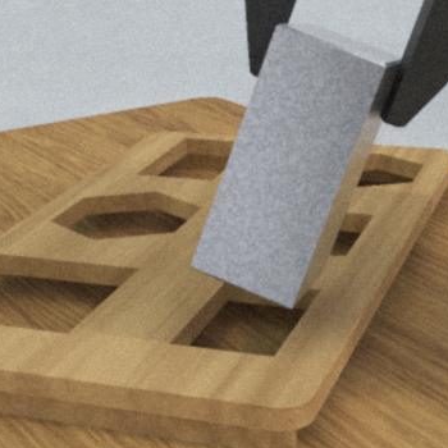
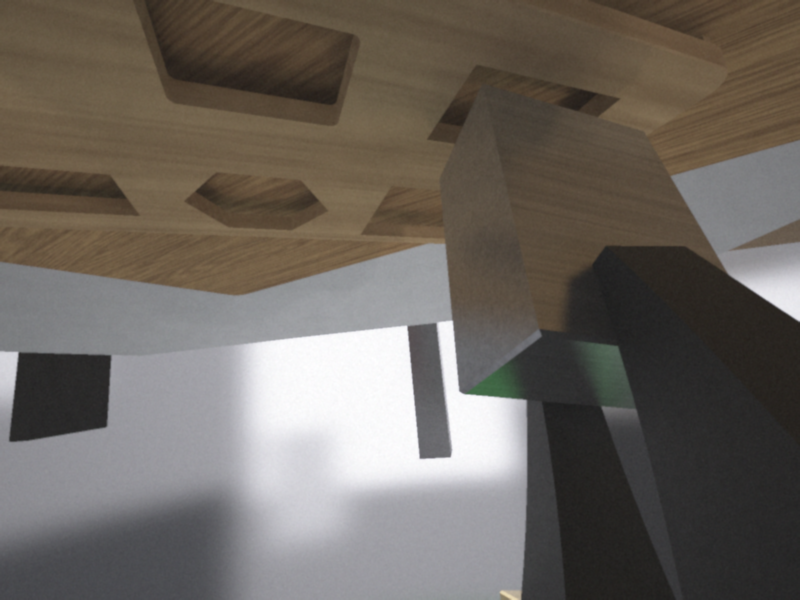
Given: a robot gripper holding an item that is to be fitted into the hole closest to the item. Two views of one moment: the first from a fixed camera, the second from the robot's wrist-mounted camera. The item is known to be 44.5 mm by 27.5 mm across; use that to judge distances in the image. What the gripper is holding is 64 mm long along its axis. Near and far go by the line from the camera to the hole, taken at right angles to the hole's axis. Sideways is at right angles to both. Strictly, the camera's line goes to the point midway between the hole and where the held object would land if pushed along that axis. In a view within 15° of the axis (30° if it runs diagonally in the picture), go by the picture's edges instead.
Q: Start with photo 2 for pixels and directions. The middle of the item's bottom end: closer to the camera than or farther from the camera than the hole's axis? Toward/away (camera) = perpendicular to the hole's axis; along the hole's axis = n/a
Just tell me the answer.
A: Closer
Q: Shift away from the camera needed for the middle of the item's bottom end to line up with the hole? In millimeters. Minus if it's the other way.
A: 2
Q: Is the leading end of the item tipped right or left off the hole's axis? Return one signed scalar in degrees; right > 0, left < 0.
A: -4
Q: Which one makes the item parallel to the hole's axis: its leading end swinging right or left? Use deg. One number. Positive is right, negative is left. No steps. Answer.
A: 4
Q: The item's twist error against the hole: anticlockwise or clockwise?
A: The twist error is anticlockwise.
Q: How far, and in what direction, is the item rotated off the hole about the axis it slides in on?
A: 3 degrees counterclockwise
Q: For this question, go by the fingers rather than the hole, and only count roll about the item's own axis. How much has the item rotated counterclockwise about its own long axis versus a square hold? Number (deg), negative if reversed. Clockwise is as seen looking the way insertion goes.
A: -14
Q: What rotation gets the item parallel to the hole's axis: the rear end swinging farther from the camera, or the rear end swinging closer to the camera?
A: Farther
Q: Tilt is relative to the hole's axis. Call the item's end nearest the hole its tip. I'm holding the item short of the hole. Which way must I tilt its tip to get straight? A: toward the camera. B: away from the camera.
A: A
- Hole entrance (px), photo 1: [248, 315]
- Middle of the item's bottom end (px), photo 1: [259, 272]
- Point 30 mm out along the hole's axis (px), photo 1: [246, 210]
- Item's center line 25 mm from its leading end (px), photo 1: [292, 185]
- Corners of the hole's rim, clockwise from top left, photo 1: [227, 279], [321, 289], [274, 356], [169, 343]
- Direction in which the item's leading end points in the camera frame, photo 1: [-0.33, 0.90, 0.30]
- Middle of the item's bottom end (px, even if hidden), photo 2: [534, 154]
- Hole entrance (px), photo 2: [519, 120]
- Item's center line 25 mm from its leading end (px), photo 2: [555, 222]
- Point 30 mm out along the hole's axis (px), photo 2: [535, 218]
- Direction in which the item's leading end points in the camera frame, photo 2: [0.00, -0.85, 0.53]
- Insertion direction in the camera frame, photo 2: [-0.09, -0.98, 0.19]
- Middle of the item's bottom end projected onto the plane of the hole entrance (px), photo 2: [527, 112]
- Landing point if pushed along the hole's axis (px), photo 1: [260, 317]
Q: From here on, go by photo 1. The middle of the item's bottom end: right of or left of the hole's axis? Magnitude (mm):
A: 3 mm right
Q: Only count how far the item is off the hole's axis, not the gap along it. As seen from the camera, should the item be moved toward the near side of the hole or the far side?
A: far
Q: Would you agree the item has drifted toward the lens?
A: Yes
